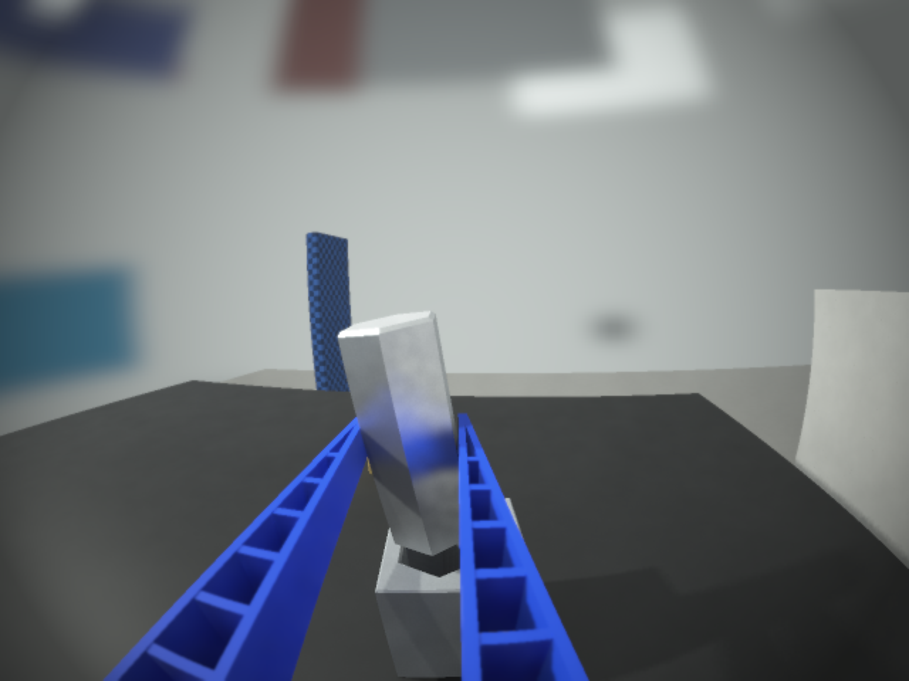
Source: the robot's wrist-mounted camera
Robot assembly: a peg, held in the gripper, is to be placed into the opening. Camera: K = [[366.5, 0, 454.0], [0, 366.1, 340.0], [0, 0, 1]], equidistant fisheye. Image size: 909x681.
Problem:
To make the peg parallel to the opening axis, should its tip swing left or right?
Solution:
left
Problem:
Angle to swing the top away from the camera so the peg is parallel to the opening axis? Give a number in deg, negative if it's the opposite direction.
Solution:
4
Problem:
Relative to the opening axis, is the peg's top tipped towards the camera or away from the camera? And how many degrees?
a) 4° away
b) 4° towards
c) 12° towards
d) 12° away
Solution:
b
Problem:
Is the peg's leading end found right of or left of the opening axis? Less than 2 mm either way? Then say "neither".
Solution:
neither
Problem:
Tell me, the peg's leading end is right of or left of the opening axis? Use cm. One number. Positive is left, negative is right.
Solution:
0.11
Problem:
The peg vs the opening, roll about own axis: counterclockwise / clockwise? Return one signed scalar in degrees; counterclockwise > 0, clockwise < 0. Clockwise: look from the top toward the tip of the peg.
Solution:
-2
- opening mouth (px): x=439, y=547
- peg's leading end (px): x=434, y=528
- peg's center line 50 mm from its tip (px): x=404, y=402
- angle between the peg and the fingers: 92°
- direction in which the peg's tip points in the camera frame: [0.16, 0.97, 0.19]
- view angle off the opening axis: 51°
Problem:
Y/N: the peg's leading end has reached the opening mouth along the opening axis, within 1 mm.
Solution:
no
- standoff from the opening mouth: 0.92 cm
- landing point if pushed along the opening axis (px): x=436, y=548
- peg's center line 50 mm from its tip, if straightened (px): x=424, y=397
